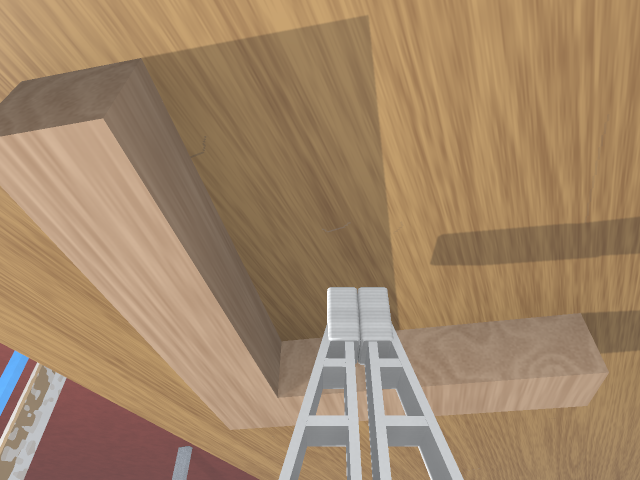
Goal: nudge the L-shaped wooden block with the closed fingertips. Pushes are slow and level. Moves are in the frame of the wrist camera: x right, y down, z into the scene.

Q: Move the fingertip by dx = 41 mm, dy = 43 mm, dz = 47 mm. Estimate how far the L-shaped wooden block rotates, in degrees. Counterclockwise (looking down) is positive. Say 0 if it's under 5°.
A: -16

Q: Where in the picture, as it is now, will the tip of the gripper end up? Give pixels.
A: (450, 395)
